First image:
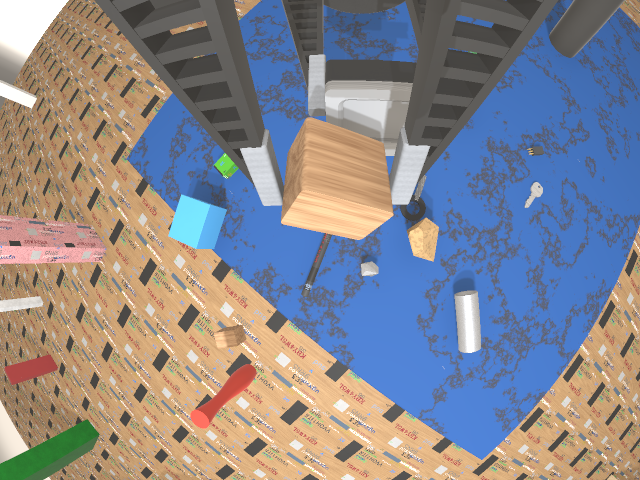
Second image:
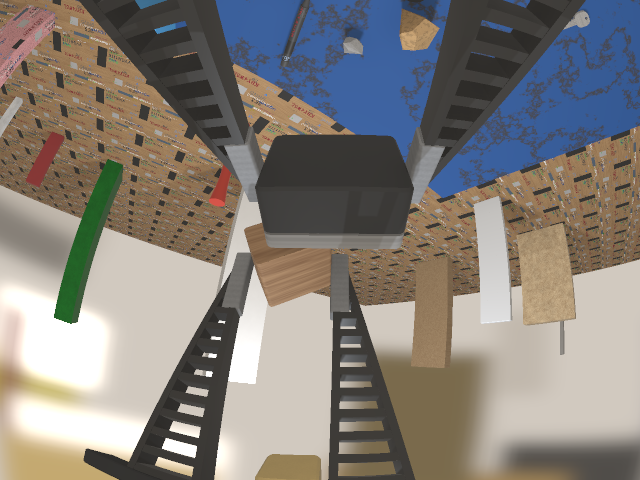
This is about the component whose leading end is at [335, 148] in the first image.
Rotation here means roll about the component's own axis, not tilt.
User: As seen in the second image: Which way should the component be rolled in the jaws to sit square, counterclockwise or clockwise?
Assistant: Clockwise
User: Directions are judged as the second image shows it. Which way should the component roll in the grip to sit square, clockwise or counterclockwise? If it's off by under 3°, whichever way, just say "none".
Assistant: Clockwise
